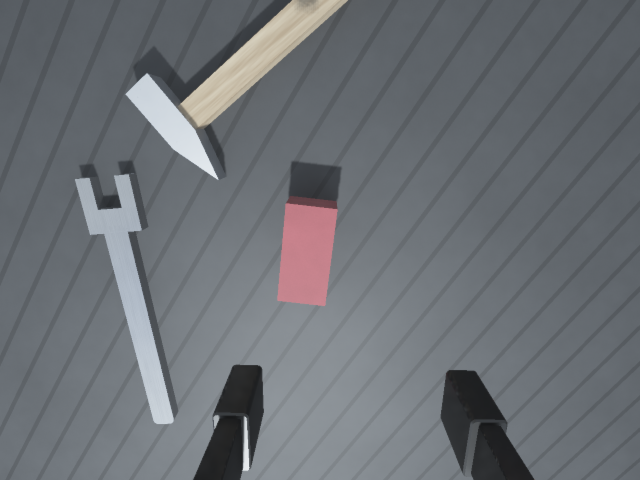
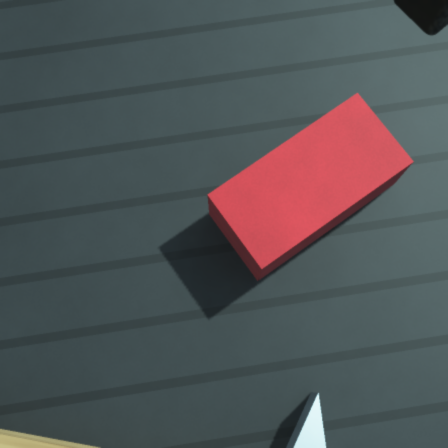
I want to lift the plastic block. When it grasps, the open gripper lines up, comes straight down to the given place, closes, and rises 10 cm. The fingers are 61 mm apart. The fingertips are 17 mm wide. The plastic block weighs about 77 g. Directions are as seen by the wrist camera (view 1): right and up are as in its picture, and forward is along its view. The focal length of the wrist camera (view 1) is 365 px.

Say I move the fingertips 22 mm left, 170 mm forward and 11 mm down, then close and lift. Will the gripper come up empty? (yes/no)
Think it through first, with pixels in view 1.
Open fingertips: (268, 316) and (343, 318)
Their height above the table: 19 mm
Way in: clear.
Between the pads: nothing. They close 8 mm to the side of it.
Answer: yes

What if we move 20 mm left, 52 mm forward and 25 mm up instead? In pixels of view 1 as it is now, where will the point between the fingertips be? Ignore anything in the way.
(301, 296)

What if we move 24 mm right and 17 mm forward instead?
(410, 374)

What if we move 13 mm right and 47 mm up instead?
(390, 253)

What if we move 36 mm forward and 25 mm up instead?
(345, 300)

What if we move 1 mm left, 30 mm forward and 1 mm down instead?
(344, 366)

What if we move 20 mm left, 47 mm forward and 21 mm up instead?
(300, 306)

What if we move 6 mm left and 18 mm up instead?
(334, 338)
